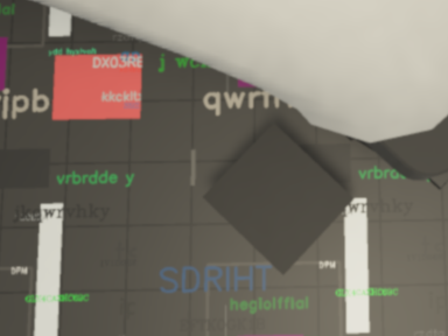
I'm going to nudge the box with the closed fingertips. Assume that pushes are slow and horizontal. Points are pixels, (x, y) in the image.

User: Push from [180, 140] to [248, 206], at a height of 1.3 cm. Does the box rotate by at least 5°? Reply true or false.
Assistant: true
